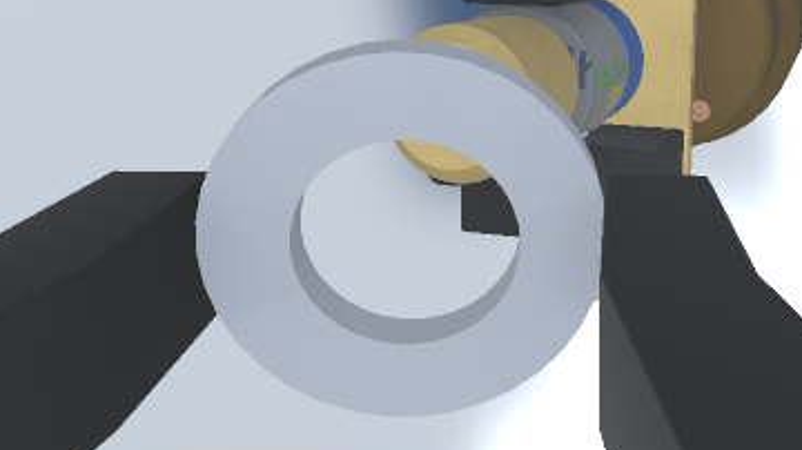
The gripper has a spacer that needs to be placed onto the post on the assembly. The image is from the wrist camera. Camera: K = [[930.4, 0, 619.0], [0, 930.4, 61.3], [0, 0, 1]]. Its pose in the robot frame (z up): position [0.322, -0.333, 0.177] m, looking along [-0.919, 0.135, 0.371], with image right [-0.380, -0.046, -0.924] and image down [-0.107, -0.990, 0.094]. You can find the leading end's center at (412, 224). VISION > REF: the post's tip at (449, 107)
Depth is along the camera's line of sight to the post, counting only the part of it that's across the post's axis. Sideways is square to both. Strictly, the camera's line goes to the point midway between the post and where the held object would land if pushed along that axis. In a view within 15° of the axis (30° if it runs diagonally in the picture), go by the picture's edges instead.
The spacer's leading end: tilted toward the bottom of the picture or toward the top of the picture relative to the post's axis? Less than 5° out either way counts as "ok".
Up

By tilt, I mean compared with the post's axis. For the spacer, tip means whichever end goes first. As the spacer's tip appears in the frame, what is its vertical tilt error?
Tip tilted up

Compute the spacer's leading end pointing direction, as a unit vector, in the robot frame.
[-0.81, 0.42, 0.42]

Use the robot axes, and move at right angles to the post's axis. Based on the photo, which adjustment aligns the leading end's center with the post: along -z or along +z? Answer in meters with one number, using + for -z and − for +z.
-0.003

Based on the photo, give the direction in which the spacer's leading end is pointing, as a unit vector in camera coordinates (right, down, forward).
[-0.10, -0.29, 0.95]

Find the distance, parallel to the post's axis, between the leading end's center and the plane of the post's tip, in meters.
0.019 m

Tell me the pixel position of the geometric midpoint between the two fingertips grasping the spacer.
(412, 242)

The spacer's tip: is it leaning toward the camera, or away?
away

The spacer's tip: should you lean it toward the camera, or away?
toward

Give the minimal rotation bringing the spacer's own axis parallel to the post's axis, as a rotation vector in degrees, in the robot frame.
[-2, -17, 13]

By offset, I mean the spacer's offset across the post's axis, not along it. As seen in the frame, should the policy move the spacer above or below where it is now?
Above

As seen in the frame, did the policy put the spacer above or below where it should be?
Below

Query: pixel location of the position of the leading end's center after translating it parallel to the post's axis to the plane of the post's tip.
(484, 180)

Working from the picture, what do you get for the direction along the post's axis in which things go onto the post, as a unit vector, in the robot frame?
[-0.97, 0.22, 0.13]

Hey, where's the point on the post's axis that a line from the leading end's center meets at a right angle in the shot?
(370, 136)

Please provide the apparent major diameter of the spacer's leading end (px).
392 px

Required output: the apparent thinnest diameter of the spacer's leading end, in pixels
348 px
